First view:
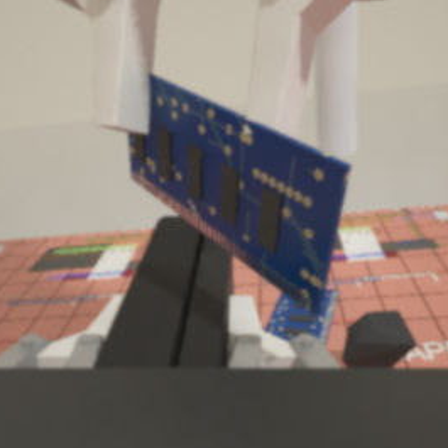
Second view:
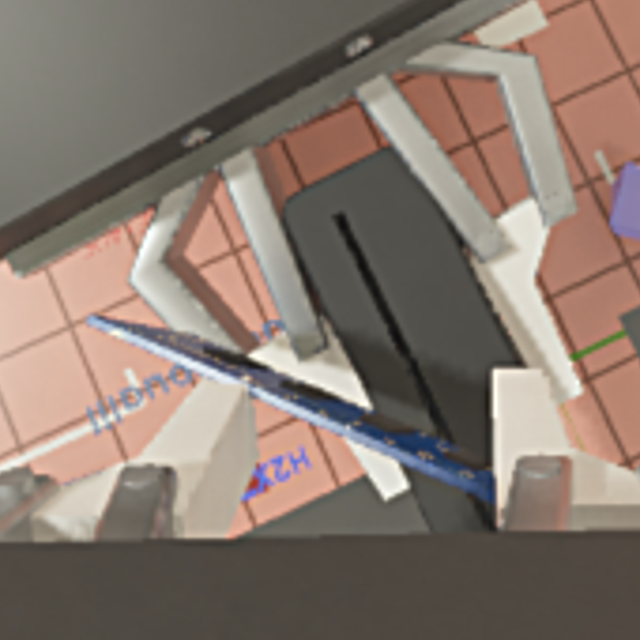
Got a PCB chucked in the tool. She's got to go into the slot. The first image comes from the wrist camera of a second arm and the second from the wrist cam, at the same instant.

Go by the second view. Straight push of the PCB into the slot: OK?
Not yet. Tilt the PCB's back end 7 degrees to the right and 5 degrees toward the bottom of the picture, pivoting on its leading end. Turn it 42 degrees clockwise, as seen from its back end. Shift the PCB 5.2 mm to the right and 2.0 mm toward the top of the picture. Then slide it straight in.

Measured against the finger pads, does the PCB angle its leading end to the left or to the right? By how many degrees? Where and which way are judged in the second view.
10 degrees right

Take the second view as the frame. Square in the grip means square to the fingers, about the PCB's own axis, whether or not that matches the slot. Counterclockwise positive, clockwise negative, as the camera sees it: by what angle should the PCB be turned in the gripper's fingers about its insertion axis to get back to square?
24°

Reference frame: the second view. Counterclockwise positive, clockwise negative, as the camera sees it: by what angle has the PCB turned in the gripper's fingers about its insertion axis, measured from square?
-24°
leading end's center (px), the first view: [208, 234]
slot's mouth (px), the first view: [191, 285]
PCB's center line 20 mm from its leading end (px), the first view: [209, 168]
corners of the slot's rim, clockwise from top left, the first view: [200, 228], [206, 229], [174, 381], [165, 381]
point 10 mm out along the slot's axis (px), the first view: [189, 255]
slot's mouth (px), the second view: [429, 403]
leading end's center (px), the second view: [389, 422]
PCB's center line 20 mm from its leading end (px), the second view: [356, 421]
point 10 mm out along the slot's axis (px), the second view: [423, 407]
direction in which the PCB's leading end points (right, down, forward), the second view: [0.20, 0.20, 0.96]
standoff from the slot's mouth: 16.8 mm
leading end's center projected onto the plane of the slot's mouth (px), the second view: [402, 414]
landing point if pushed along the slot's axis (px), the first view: [209, 287]

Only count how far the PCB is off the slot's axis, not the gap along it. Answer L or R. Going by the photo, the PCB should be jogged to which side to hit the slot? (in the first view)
L

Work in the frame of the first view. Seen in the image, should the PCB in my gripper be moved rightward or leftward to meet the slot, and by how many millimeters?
Leftward, 5.4 mm
